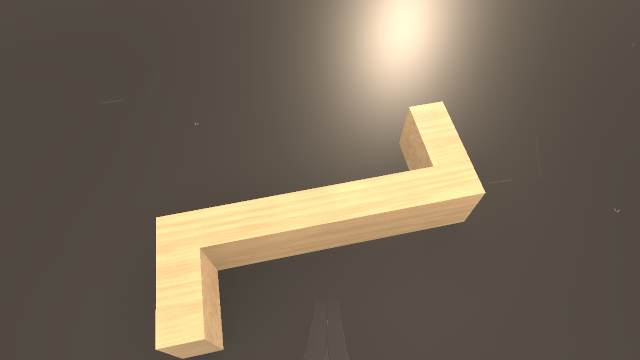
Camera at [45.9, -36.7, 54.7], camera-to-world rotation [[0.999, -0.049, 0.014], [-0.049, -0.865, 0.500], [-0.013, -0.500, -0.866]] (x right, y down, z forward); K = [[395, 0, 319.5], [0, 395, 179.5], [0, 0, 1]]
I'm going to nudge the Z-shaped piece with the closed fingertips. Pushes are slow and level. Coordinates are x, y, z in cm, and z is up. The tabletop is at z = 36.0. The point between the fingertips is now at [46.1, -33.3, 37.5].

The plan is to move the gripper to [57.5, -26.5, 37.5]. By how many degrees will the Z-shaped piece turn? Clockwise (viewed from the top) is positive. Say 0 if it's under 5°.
0

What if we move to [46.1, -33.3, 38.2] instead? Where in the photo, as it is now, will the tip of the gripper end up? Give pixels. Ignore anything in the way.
[327, 310]

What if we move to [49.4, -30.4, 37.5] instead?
[395, 245]

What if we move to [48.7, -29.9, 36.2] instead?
[375, 245]
